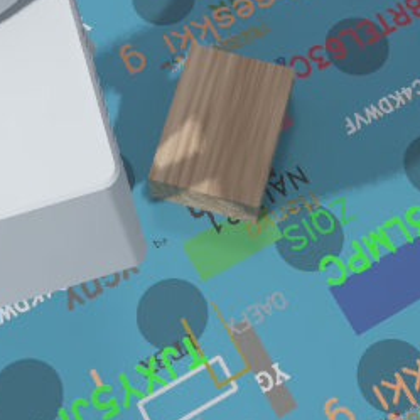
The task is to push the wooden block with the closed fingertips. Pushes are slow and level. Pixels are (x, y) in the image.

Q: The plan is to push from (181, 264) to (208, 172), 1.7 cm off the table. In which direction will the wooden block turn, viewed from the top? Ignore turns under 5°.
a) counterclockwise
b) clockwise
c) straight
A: c
